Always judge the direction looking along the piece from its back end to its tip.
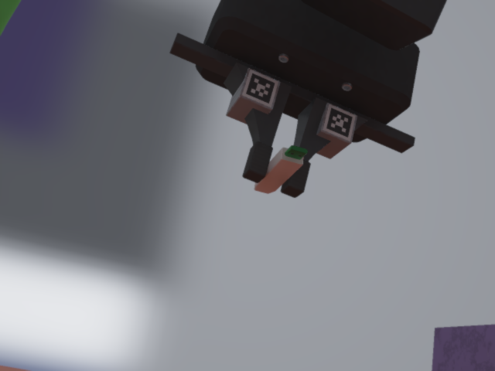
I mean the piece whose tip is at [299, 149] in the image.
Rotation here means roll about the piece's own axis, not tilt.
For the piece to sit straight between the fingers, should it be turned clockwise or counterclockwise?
counterclockwise

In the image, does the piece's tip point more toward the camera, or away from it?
toward

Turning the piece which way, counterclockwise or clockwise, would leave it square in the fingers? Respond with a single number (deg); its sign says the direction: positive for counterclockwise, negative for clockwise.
+7
